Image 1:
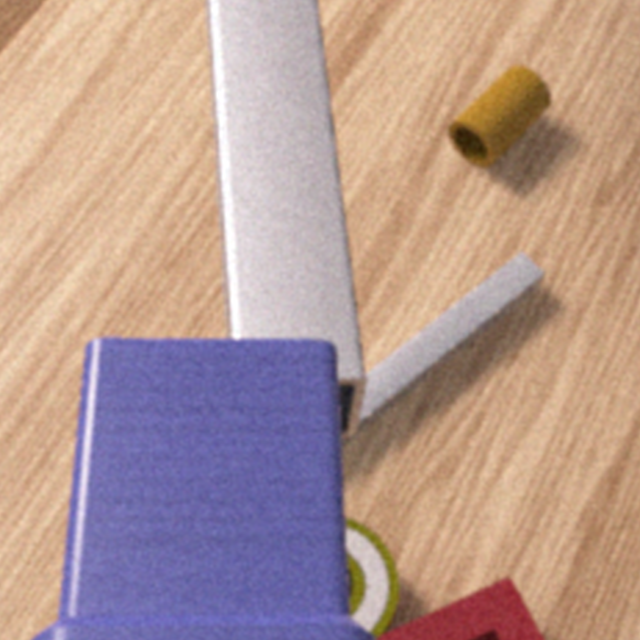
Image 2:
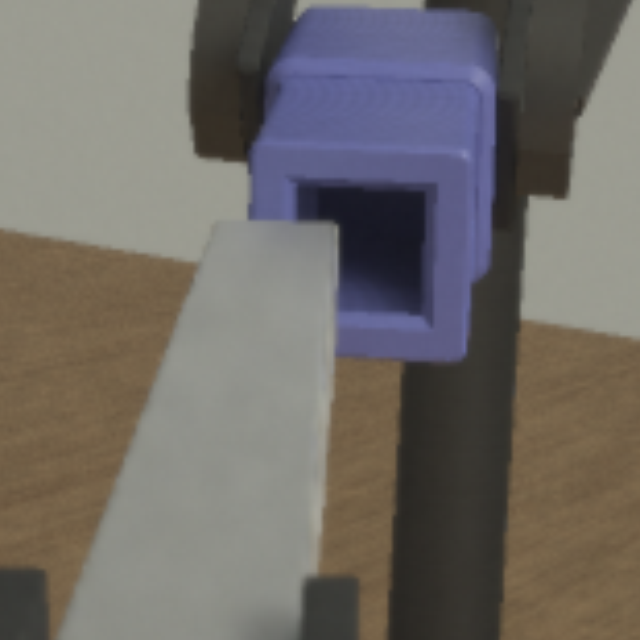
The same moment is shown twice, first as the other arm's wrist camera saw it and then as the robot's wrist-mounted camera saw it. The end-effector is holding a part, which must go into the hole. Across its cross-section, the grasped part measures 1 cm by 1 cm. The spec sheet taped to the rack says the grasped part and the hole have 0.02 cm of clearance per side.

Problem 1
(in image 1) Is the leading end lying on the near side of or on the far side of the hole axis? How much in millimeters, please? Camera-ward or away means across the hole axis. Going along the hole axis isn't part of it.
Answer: 3 mm to the far side
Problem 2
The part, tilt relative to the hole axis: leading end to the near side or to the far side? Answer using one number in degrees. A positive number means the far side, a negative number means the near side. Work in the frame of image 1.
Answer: +6
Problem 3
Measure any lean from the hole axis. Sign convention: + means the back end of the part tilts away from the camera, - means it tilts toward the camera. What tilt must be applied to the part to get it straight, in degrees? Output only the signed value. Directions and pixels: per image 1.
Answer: +6
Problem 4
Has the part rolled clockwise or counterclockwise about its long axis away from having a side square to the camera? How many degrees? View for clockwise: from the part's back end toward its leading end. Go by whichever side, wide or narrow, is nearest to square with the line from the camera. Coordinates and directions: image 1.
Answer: 5° counterclockwise
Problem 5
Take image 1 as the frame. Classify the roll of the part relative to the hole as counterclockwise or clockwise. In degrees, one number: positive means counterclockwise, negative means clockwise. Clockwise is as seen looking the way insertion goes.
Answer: 0
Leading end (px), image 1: [298, 411]
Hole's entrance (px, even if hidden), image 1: [212, 405]
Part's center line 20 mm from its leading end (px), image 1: [278, 203]
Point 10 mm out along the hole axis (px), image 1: [215, 300]
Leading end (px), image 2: [274, 283]
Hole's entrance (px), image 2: [358, 254]
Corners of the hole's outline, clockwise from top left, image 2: [295, 188], [425, 194], [421, 319], [292, 313]
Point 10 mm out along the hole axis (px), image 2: [347, 298]
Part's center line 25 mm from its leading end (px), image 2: [255, 375]
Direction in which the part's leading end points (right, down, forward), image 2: [0.00, -0.08, 1.00]
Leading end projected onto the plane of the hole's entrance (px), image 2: [276, 279]
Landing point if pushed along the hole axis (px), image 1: [298, 422]
